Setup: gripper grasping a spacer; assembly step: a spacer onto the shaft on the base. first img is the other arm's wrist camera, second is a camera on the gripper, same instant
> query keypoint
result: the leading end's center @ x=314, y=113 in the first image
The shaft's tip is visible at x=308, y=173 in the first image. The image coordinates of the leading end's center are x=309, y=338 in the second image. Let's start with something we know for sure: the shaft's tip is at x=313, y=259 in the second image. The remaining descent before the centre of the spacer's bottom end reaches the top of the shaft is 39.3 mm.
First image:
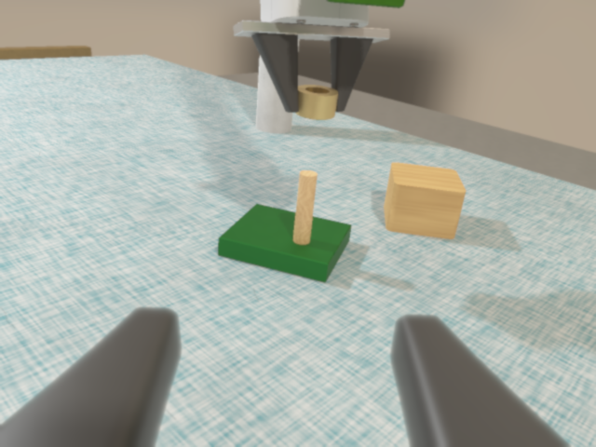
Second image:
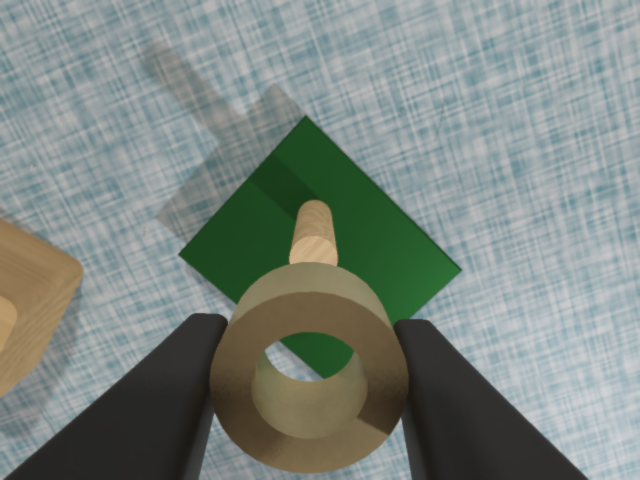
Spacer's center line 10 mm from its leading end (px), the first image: x=316, y=97
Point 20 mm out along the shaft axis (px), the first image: x=311, y=143
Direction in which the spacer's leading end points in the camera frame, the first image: [-0.10, 0.87, 0.48]
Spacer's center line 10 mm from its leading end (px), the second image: x=309, y=368
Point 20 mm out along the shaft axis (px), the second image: x=312, y=289
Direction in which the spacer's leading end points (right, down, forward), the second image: [-0.02, -0.20, 0.98]
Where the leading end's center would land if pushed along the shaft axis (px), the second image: x=312, y=263
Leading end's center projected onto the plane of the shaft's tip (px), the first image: x=308, y=172

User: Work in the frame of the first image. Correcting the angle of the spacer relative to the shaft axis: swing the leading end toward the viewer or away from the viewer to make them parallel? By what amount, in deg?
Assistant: 3° toward

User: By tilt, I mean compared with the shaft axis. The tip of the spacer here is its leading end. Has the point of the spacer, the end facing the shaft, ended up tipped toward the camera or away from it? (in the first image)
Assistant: Away from it

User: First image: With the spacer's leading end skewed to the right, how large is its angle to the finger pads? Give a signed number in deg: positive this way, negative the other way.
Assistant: +1

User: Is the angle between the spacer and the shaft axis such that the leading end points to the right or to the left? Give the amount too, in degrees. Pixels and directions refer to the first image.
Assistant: 1° left

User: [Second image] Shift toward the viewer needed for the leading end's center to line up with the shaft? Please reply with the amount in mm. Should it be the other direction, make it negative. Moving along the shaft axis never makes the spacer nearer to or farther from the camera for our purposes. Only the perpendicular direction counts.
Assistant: +1

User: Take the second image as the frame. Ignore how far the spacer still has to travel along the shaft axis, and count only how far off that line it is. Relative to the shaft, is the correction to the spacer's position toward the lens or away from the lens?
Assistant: Toward the lens

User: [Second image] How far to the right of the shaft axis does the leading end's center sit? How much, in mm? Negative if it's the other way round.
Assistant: 0

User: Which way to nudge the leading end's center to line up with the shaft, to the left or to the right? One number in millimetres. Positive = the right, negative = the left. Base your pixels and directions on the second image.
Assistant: 0
